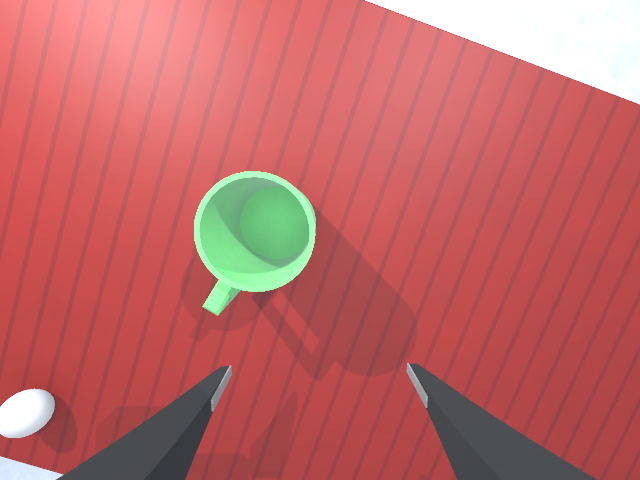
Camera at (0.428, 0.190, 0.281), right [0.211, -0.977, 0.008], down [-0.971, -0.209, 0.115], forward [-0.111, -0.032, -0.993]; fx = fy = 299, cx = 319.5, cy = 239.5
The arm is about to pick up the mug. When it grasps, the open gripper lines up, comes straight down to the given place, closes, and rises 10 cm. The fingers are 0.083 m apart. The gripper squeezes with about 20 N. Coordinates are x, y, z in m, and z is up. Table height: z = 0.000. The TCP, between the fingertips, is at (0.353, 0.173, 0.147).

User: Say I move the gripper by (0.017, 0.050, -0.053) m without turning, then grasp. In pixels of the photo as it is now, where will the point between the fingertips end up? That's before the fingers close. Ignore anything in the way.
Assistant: (248, 283)

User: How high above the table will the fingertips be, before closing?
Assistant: 0.094 m

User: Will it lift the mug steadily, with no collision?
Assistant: No.

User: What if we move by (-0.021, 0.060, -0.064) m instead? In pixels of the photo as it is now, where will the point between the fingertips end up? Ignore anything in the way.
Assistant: (227, 329)

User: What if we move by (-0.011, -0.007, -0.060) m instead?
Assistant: (325, 338)
